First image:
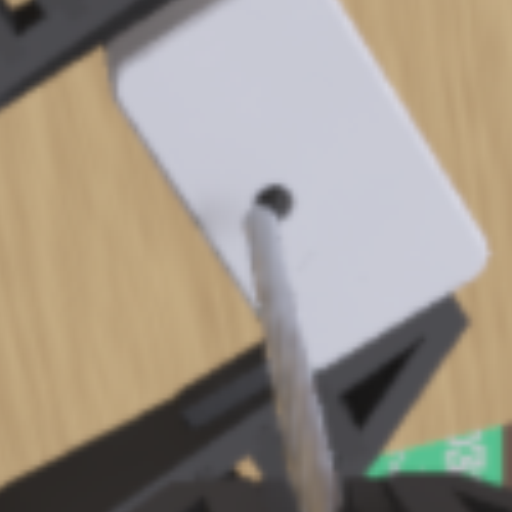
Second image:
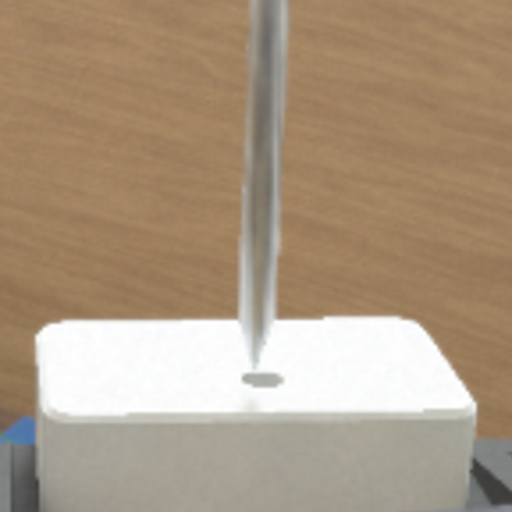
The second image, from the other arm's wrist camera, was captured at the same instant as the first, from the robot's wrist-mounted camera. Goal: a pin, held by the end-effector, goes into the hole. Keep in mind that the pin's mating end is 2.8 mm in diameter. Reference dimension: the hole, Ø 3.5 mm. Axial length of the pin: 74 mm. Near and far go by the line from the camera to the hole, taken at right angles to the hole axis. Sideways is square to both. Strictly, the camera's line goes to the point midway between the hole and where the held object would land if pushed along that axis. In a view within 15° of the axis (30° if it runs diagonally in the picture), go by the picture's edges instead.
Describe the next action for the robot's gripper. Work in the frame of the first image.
Swing the pin's back end 2.2 degrees right, pivoting on its tip. Shift the pin 1.5 mm right and 0.7 mm away from the camera. Then push it straight in.
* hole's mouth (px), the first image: (273, 203)
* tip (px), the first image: (256, 207)
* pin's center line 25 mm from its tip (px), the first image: (276, 305)
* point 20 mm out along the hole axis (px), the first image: (301, 278)
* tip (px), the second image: (254, 368)
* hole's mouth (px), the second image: (263, 379)
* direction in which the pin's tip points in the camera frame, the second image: [0.04, 0.91, 0.42]
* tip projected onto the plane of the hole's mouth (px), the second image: (253, 386)
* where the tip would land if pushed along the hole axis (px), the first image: (255, 202)
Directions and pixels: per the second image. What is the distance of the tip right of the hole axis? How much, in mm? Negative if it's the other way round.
-0.7
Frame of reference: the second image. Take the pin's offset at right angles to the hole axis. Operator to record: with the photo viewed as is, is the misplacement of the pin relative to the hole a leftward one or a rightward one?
Leftward
